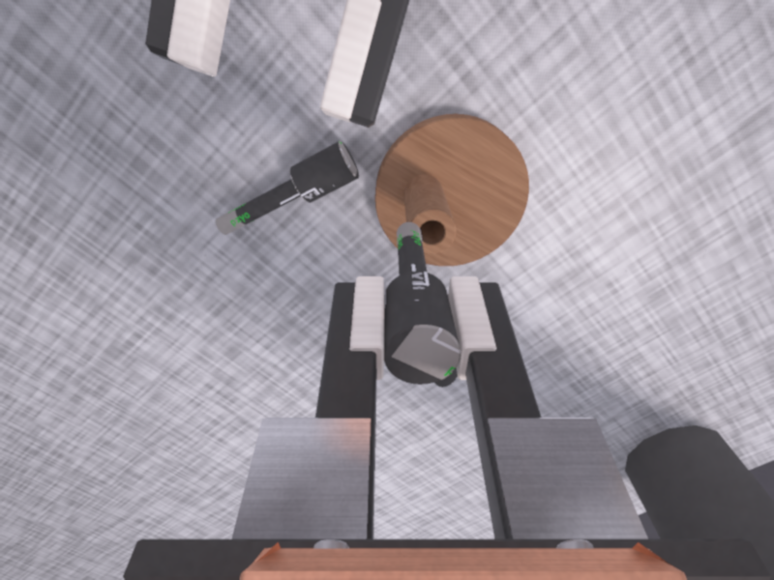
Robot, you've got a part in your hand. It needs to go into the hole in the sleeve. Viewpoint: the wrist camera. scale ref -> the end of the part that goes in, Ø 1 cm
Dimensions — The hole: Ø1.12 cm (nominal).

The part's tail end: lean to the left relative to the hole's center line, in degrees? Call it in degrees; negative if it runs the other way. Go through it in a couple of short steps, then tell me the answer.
Tip at (408, 233)
50 mm back along its center line: (415, 296)
If it were straight, that would be at (415, 297)
The difference has a component of 0.3 px to the right
At about 3.12 px/mm, that's 0.3 / 3.12 = 0.1 mm
Its tail end leans asin(0.1 / 50) = 0° that way
Answer: 0

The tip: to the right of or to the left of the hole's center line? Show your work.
Tip at (408, 233), hole at (431, 232)
Gap along the axis ≈ 0.2 mm
Pushed straight in, it lands at (408, 233)
Its miss has a component of 22.9 px to the left
Scale that way ≈ 2.39 px/mm
Offset = 22.9 / 2.39 = 9.6 mm
Answer: Left

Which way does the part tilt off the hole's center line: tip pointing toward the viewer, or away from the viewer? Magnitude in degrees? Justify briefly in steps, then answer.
Tip at (408, 233)
50 mm back along its center line: (415, 296)
If it were straight, that would be at (415, 297)
The difference has a component of 1.3 px toward the viewer
At about 2.61 px/mm, that's 1.3 / 2.61 = 0.5 mm
Its tail end leans asin(0.5 / 50) = 1° that way, so its tip points away from the viewer
Answer: 1 degree away

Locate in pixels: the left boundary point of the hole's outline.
(418, 235)

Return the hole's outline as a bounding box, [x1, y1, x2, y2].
[418, 220, 445, 244]

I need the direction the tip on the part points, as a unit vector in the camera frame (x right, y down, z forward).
[0.00, -0.52, 0.85]

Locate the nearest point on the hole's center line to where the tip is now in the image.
(431, 233)
